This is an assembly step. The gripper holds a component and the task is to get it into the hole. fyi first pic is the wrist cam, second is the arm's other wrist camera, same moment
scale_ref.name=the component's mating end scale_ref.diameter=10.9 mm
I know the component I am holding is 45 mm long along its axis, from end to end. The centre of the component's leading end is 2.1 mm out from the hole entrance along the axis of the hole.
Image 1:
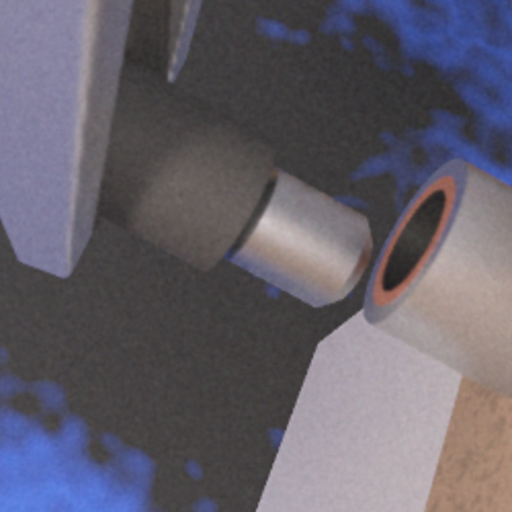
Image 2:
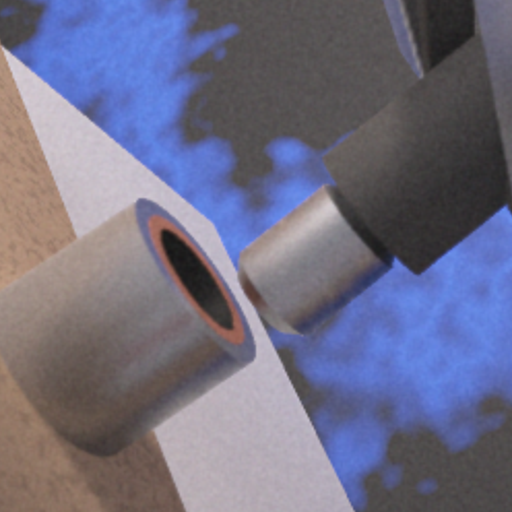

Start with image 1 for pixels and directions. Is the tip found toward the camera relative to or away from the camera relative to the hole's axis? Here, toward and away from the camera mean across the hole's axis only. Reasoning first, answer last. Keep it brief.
Image 1: tip at [351, 268], hole at [413, 240]
Image 2: tip at [262, 303], hole at [197, 279]
Let g be the gap along the axis, d the offset away from image 1's camera, and s the offset downward in image 1
s ≈ 5.5 mm
In image 1 it looks 4.1 mm out along the axis: 0.96 g + 0.27 d - 0.01 s = 4.1
In image 2 it looks 5.6 mm across the axis (down is positive): 0.94 d - 0.33 s = 5.6
Solving: g = 2.1 mm, d = 7.9 mm
Answer: away
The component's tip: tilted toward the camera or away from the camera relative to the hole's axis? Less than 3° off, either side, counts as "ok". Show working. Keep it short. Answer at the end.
If it were straight, the component would be seen about 77° from end-on
It's seen about 71° from end-on
Its back end leans 77 - 71 = 6° toward the camera, so its tip points away from the camera
Answer: away
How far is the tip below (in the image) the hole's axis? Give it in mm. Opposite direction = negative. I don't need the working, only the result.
5.5
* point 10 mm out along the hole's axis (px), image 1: [324, 191]
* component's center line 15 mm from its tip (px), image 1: [229, 200]
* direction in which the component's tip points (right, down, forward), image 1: [0.87, 0.48, 0.11]
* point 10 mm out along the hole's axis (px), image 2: [287, 219]
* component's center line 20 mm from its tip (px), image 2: [418, 178]
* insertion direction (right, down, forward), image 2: [-0.83, 0.56, -0.06]
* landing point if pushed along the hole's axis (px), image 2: [245, 314]
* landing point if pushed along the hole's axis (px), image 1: [368, 277]
